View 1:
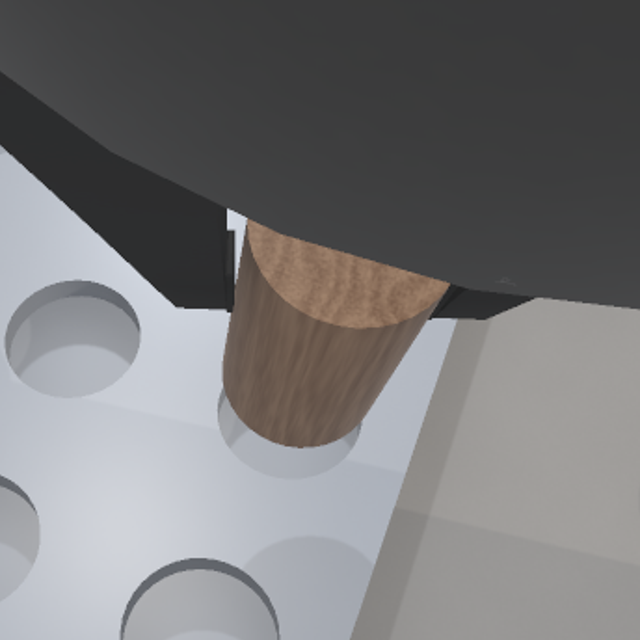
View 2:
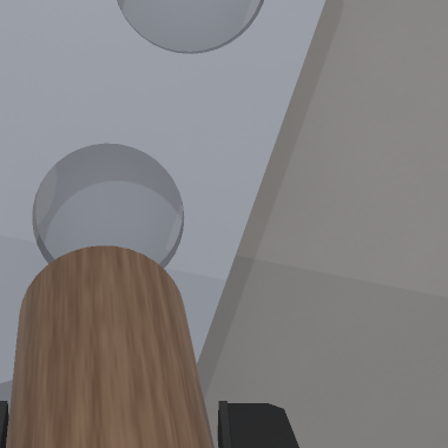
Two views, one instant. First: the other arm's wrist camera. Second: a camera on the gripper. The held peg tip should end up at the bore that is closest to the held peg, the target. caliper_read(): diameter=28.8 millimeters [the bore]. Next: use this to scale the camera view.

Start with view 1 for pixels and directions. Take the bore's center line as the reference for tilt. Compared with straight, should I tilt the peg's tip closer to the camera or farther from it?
Closer to the camera.
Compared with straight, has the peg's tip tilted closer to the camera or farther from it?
Farther from the camera.
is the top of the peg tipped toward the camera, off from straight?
yes
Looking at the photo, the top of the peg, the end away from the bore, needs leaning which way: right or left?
left
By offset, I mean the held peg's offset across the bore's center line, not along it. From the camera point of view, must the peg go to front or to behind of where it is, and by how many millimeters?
To behind, 9.1 mm
